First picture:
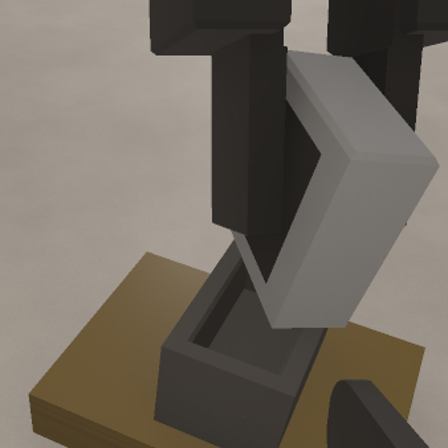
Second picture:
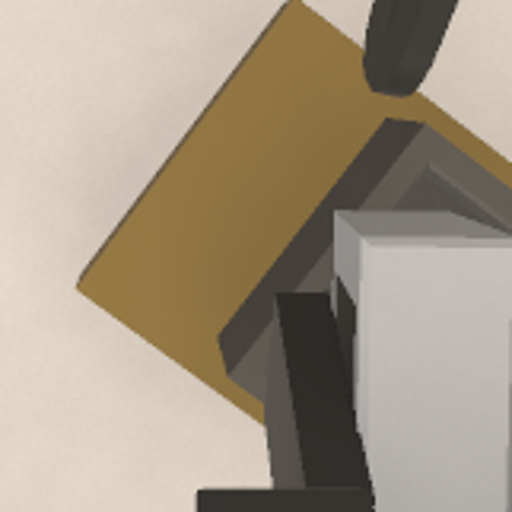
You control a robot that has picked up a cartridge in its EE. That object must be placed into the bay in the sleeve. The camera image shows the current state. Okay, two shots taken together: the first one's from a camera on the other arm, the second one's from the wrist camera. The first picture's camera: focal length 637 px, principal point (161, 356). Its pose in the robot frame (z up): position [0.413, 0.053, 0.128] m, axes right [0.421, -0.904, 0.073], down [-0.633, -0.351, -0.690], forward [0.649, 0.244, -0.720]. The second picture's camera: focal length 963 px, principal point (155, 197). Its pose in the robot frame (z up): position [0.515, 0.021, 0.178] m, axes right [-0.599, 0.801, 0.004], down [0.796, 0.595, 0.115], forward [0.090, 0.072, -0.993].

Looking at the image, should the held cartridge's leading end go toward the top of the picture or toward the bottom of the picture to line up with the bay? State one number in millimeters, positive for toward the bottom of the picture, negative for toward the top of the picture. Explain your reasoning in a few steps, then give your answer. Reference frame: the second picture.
Leading end at (388, 335), bay at (398, 307)
Gap along the axis ≈ 5.9 mm
Pushed straight in, it lands at (378, 325)
Its miss has a component of 17.8 px toward the bottom of the picture
Scale that way ≈ 6.61 px/mm
Offset = 17.8 / 6.61 = 2.7 mm
So: -2.7

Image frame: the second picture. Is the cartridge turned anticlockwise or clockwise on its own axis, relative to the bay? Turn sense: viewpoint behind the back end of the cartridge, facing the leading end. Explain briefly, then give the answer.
Across its leading end, its midline runs from (338, 334) to (439, 336)
Matched to the bay, that would run from (348, 305) to (428, 365)
So it's rolled about 37° anticlockwise
So: anticlockwise

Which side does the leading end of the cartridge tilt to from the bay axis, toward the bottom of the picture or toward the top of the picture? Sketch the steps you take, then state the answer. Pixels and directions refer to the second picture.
Leading end at (388, 335)
30 mm back along its center line: (423, 389)
If it were straight, that would be at (454, 404)
The difference has a component of 14.7 px toward the top of the picture
At about 8.71 px/mm, that's 14.7 / 8.71 = 1.7 mm
Its back end leans asin(1.7 / 30) = 3° that way, so its leading end points toward the bottom of the picture
So: down

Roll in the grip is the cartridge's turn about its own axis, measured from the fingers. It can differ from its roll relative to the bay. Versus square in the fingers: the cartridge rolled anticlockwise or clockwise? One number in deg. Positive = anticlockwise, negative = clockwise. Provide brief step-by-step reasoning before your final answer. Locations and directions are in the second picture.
Across its leading end, its midline runs from (338, 334) to (439, 336)
Square in the fingers, that would run from (338, 334) to (439, 336)
So it's rolled about 0°
So: 0

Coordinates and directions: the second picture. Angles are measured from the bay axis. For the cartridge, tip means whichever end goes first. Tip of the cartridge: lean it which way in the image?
Left

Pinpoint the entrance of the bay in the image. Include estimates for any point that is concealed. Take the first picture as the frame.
(265, 300)

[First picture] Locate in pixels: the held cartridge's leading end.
(279, 270)

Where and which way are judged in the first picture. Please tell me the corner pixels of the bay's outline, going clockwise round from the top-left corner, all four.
(254, 242), (327, 266), (278, 372), (192, 339)

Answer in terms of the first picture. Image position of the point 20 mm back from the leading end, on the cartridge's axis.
(313, 191)

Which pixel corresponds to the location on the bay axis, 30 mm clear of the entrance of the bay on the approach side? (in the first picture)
(296, 177)

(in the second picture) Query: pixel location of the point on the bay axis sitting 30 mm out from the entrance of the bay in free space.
(463, 366)

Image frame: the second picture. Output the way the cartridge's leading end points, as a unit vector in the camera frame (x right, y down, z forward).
[0.11, -0.06, 0.99]

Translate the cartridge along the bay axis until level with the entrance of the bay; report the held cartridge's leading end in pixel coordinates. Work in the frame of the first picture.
(273, 291)
